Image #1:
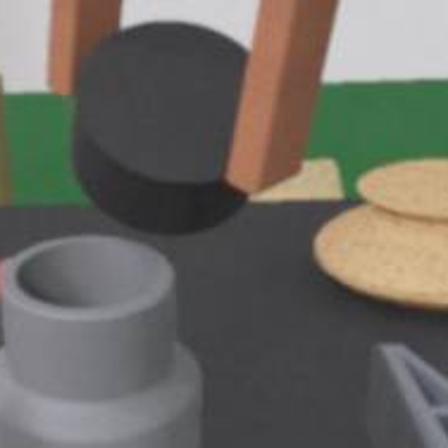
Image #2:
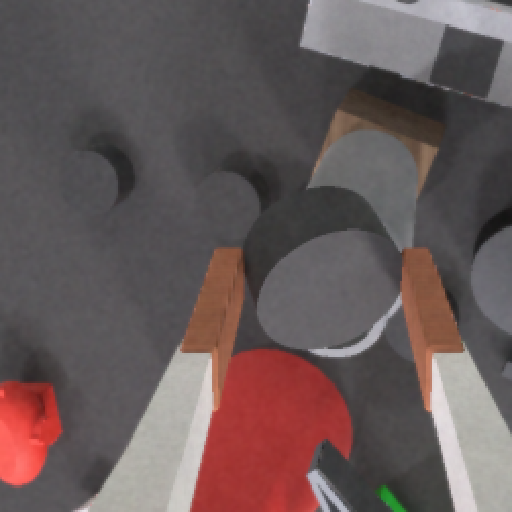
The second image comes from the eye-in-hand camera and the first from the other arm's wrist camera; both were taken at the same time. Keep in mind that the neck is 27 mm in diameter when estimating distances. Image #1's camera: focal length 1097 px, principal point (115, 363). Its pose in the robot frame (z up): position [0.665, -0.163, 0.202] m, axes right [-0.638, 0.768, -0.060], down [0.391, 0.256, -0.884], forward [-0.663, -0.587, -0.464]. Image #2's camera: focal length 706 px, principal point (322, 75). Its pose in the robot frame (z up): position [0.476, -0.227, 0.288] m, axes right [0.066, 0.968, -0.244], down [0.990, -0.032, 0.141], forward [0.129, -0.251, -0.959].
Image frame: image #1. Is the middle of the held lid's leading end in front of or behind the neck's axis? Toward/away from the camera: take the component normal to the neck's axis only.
behind

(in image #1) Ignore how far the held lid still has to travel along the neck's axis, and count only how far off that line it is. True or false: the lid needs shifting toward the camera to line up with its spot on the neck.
True

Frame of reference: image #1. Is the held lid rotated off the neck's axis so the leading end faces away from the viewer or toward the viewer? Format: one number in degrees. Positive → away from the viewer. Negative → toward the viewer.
32

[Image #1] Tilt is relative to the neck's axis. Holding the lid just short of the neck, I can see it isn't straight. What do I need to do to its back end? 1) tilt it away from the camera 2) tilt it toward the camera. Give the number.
1

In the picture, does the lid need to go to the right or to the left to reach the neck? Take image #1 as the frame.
It needs to go to the left.

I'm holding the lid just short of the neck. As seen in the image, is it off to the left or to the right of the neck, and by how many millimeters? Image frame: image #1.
To the right, 12.4 mm
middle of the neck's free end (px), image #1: (87, 273)
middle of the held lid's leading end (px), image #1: (164, 156)
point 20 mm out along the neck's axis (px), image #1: (82, 150)
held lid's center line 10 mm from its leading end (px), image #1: (174, 116)
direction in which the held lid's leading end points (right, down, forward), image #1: [-0.10, 0.43, 0.90]
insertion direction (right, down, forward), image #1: [0.02, 0.84, 0.54]
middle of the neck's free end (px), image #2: (330, 305)
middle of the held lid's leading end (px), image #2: (311, 244)
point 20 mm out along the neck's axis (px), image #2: (316, 353)
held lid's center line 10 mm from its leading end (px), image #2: (326, 276)
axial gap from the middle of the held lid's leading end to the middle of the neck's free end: 1.23 cm
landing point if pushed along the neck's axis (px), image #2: (320, 222)
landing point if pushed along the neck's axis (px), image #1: (164, 225)

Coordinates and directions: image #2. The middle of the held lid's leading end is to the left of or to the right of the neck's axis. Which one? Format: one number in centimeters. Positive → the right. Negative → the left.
-0.85

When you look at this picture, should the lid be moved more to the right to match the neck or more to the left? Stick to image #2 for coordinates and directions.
right
